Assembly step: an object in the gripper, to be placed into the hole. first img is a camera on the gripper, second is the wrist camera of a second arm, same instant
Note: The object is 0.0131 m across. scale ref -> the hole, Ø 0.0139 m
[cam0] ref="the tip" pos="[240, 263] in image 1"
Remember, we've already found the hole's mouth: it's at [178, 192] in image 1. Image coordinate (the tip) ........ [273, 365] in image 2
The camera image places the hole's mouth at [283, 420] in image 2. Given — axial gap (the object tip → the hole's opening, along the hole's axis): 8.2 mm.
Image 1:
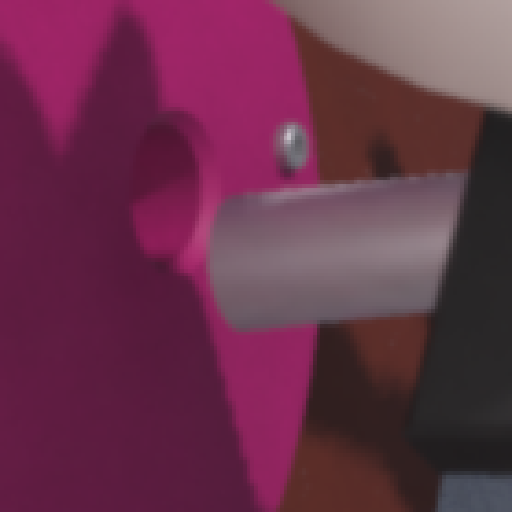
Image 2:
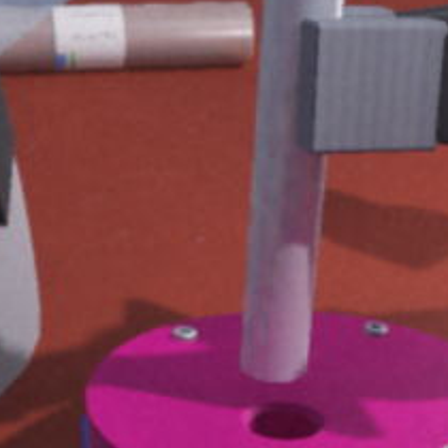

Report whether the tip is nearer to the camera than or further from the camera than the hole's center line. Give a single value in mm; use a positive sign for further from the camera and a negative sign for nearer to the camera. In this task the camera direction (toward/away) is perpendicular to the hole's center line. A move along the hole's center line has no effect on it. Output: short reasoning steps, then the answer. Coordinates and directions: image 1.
Image 1: tip at [240, 263], hole at [178, 192]
Image 2: tip at [273, 365], hole at [283, 420]
Let g be the gap along the axis, d the offset away from image 1's camera, and s the offset downward in image 1
s ≈ 7.1 mm
In image 1 it looks 5.2 mm out along the axis: 0.88 g + 0.48 d - 0.01 s = 5.2
In image 2 it looks 10.8 mm out along the axis: 0.89 g - 0.34 d + 0.3 s = 10.8
Solving: g = 8.2 mm, d = -4.0 mm
=> -4.0
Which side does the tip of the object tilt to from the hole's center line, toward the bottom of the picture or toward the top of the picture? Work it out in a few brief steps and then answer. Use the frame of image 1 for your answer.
Tip at [240, 263]
10 mm back along its center line: [345, 252]
If it were straight, that would be at [343, 260]
The difference has a component of 8.0 px toward the top of the picture
At about 10.39 px/mm, that's 8.0 / 10.39 = 0.8 mm
Its tail end leans asin(0.8 / 10) = 5° that way, so its tip points toward the bottom of the picture
=> down
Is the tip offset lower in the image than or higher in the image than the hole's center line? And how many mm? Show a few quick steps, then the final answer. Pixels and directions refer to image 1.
Tip at [240, 263], hole at [178, 192]
Gap along the axis ≈ 8.2 mm
Pushed straight in, it lands at [156, 265]
Its miss has a component of 72.6 px toward the bottom of the picture
Scale that way ≈ 10.23 px/mm
Offset = 72.6 / 10.23 = 7.1 mm
=> lower, 7.1 mm
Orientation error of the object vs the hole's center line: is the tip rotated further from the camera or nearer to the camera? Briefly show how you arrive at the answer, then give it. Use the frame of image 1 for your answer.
If it were straight, the object would be seen about 64° from end-on
It's seen about 66° from end-on
Its tail end leans 66 - 64 = 2° further from the camera, so its tip points nearer to the camera
=> nearer
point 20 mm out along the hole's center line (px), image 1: [378, 186]
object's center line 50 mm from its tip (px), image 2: [293, 118]
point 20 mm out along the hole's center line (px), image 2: [288, 325]
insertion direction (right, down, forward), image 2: [-0.04, 0.89, 0.45]
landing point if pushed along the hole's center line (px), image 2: [271, 402]
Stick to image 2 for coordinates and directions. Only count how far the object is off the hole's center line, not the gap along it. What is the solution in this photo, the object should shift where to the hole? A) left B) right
B
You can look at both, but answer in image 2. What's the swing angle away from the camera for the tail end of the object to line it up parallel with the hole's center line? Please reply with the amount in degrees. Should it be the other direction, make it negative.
5
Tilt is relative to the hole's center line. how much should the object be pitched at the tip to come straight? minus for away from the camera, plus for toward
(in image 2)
+5°
